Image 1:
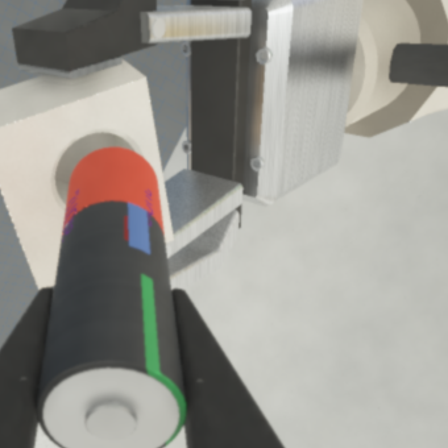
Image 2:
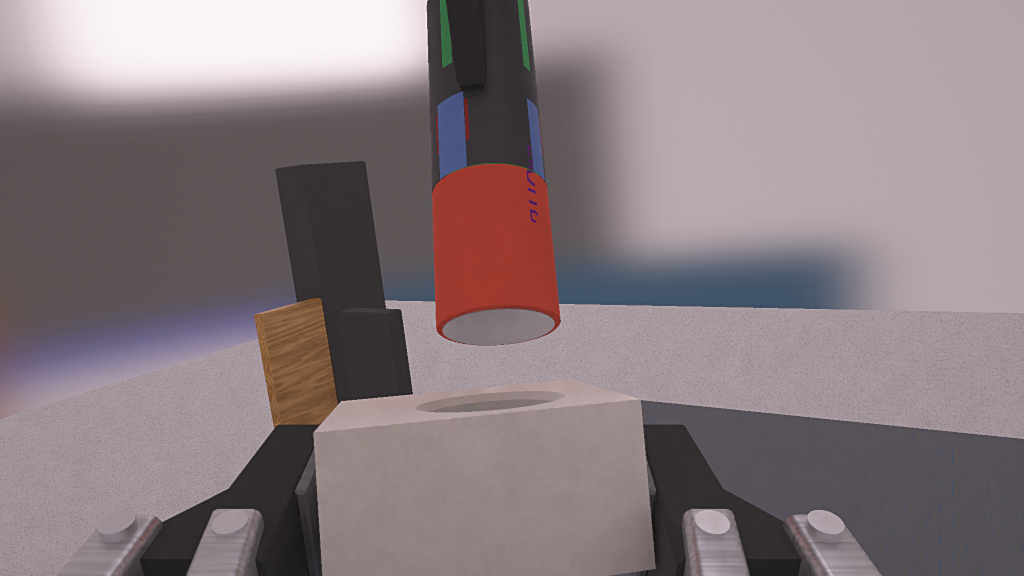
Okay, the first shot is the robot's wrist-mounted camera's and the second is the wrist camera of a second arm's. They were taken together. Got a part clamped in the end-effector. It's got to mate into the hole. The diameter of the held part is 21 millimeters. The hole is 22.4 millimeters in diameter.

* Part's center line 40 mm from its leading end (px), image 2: (485,128)
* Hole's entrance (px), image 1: (99,177)
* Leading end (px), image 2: (498,328)
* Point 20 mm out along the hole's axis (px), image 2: (481,281)
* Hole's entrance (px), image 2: (490,400)
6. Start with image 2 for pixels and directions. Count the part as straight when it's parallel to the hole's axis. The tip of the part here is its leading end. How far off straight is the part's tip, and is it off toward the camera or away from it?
19°, toward the camera
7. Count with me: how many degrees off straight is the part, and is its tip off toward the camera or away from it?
19 degrees, toward the camera.
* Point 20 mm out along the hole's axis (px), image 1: (125,213)
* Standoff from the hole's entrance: 11.9 mm
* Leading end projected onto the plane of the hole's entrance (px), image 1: (98,168)
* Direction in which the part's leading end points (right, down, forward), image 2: [0.07, 0.93, -0.37]
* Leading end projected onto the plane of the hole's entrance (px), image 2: (504,399)
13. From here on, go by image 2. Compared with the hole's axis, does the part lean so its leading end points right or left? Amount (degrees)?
Left, 1°
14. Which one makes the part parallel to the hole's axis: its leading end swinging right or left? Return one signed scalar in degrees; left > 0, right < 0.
-1
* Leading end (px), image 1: (113,189)
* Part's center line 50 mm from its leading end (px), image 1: (112,325)
